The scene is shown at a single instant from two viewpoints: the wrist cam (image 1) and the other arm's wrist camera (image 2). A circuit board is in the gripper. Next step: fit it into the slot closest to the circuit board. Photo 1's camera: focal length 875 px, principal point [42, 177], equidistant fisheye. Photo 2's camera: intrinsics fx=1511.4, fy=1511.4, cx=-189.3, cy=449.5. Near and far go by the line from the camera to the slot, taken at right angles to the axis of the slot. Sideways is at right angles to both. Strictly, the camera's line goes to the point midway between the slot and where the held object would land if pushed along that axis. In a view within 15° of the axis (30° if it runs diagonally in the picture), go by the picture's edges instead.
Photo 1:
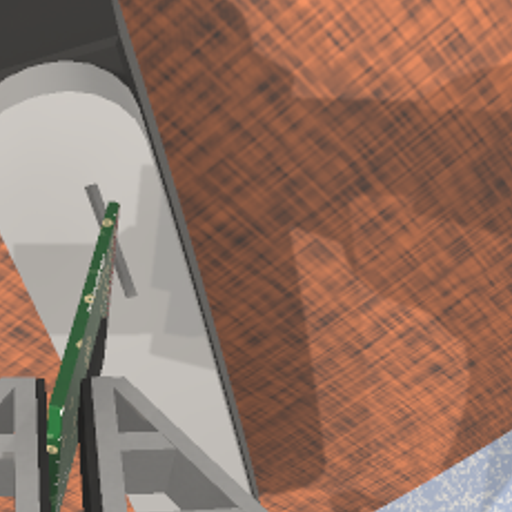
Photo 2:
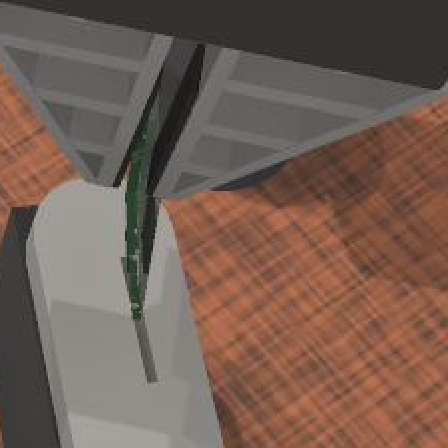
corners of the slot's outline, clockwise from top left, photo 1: [84, 186], [96, 183], [137, 295], [126, 298]
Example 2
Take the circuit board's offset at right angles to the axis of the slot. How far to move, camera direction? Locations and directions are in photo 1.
5.6 mm away from the camera.
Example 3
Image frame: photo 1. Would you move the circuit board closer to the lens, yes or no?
No
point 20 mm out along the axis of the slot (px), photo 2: [165, 266]
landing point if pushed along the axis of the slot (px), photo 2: [131, 290]
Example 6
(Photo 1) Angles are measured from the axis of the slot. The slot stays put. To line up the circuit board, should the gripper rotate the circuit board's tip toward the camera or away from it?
Rotate the tip 4° toward the camera.
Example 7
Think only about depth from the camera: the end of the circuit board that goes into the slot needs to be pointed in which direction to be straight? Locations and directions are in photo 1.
Toward the camera
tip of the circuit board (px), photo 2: [146, 259]
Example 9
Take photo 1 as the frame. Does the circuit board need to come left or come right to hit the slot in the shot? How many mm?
Right, 1.2 mm
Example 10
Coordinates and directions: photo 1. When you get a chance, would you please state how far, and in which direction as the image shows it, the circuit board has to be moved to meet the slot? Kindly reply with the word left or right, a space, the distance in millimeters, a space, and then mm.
right 1.2 mm
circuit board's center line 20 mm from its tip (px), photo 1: [81, 367]
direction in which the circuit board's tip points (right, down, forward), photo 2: [0.21, 0.43, 0.88]
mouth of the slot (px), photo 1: [112, 244]
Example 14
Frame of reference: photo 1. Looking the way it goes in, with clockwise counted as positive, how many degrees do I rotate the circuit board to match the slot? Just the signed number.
-20
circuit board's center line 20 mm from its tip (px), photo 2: [143, 194]
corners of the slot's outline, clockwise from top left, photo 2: [119, 257], [130, 256], [157, 381], [146, 382]
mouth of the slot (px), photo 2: [138, 318]
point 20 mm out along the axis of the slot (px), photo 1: [124, 335]
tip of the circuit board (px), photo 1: [108, 269]
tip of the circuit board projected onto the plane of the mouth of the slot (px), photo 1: [101, 218]
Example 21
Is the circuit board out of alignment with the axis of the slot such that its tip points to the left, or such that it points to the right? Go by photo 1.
right
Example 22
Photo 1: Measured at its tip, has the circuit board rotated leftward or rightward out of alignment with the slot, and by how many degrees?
Rightward, 14°
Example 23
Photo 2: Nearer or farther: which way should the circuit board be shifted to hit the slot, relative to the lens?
Nearer
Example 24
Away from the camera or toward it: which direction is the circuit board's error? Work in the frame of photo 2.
Away from the camera.
